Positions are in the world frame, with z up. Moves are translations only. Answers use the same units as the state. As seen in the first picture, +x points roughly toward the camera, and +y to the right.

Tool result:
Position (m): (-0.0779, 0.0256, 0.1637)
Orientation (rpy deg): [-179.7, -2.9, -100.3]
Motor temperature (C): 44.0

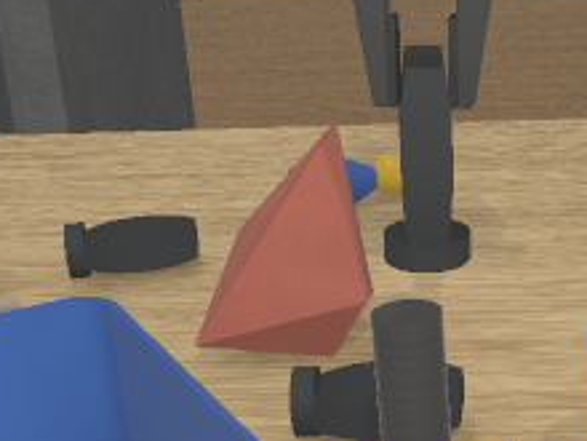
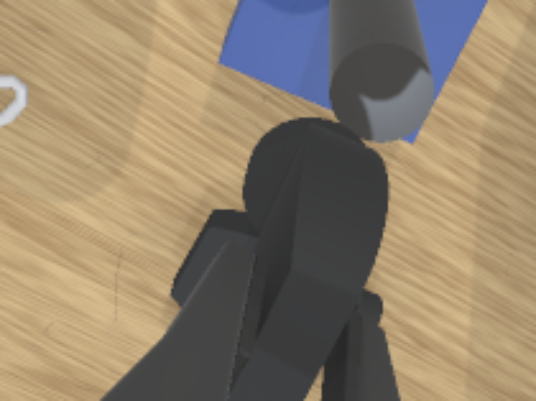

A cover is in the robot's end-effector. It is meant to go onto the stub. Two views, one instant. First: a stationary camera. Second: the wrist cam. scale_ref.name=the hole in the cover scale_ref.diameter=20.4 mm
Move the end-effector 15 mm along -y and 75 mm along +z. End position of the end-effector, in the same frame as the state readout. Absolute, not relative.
(-0.0779, 0.0106, 0.2387)
